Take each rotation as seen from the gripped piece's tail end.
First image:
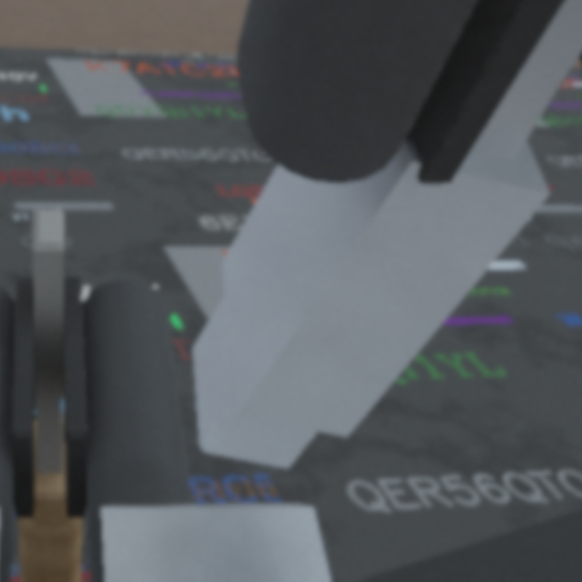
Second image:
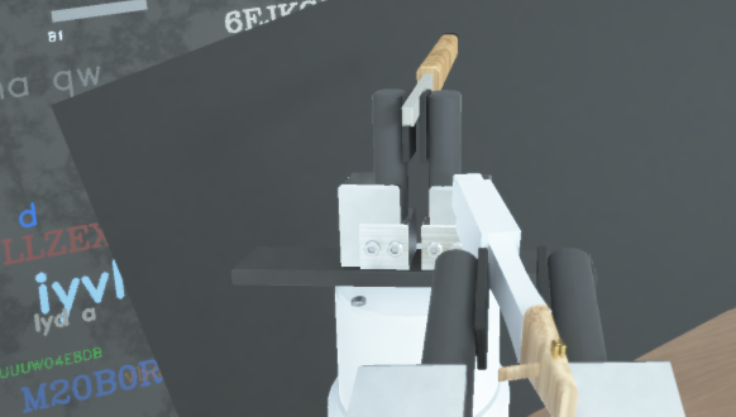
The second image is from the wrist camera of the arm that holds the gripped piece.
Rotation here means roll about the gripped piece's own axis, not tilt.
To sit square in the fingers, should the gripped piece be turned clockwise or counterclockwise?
Counterclockwise
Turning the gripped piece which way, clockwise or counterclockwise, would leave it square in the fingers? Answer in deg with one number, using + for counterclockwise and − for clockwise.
5
